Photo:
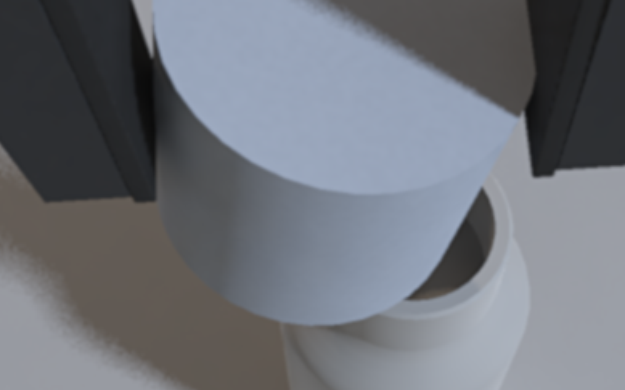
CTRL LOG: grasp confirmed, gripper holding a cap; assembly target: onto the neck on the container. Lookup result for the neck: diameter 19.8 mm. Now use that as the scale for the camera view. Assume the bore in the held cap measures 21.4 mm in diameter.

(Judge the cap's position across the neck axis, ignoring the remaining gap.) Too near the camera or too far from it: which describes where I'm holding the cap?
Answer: Too near the camera.
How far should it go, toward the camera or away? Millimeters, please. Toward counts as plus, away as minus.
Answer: -2 mm
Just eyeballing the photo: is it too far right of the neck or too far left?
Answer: It's too far left.
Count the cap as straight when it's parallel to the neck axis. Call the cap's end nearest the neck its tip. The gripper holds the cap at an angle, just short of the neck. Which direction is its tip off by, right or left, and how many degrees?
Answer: Left, 9 degrees
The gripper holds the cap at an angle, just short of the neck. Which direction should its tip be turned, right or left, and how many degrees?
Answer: Right, 9 degrees
